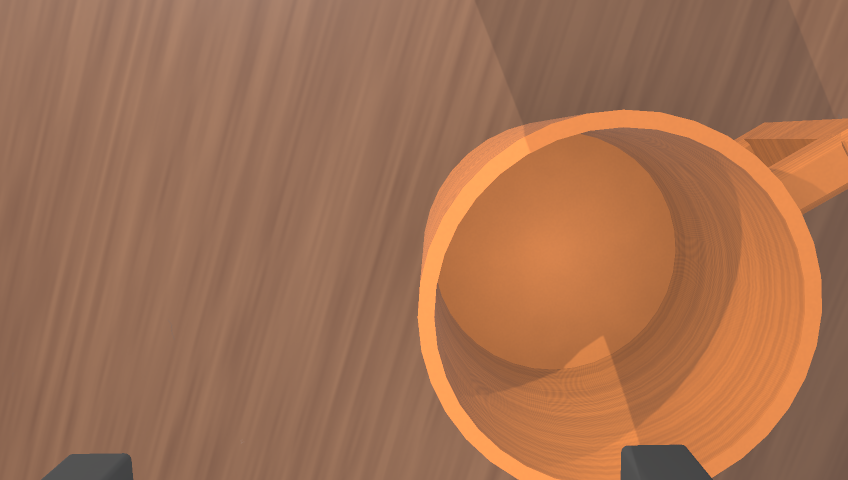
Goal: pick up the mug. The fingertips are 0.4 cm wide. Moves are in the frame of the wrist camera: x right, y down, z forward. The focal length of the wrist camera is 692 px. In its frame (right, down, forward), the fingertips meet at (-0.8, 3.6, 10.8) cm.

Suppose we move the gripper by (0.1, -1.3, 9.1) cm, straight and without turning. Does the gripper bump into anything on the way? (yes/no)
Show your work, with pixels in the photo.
Path of the gripper's tip: (375, 469) to (401, 318)
Height above the table: 12.3 cm to 3.1 cm
Nothing is in the way.
Answer: no
